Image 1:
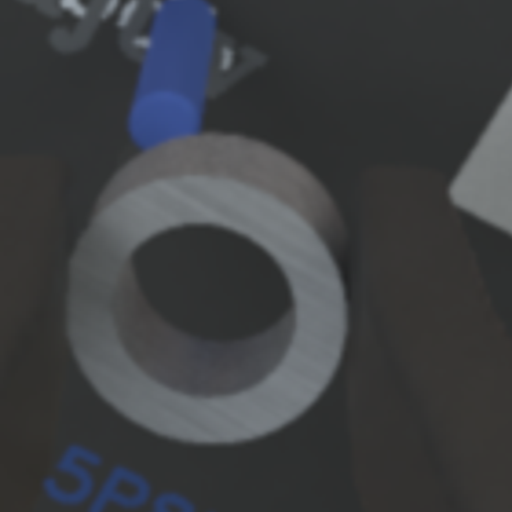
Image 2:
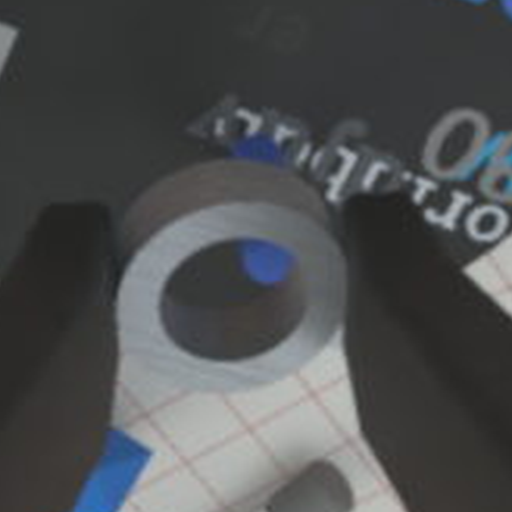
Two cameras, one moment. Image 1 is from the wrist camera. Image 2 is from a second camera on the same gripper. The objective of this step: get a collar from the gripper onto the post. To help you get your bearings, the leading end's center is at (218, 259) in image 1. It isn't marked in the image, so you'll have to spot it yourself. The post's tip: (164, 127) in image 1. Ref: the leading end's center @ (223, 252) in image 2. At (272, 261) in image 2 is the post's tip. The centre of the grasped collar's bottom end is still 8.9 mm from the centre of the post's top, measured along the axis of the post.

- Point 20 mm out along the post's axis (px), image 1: (140, 243)
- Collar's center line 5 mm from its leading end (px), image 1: (209, 289)
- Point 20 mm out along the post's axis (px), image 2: (289, 376)
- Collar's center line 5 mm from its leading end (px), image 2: (230, 281)
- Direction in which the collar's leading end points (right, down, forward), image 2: [-0.16, -0.41, 0.90]
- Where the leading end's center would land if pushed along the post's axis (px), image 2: (219, 207)
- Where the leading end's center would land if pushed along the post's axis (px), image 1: (223, 207)
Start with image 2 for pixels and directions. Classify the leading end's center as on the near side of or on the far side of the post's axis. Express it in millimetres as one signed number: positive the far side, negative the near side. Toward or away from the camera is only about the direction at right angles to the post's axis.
-8
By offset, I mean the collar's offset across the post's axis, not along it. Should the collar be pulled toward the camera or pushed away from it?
pushed
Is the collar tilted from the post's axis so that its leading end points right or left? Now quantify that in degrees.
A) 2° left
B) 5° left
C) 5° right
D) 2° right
B
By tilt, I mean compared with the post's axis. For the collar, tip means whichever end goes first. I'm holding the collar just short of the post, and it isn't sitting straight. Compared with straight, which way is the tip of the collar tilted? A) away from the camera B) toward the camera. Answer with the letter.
B
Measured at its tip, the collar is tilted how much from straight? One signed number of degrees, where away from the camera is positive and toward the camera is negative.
-3°
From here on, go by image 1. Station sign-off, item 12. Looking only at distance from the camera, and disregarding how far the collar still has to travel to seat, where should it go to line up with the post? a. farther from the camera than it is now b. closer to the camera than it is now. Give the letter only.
b
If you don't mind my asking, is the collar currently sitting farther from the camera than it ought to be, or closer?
farther
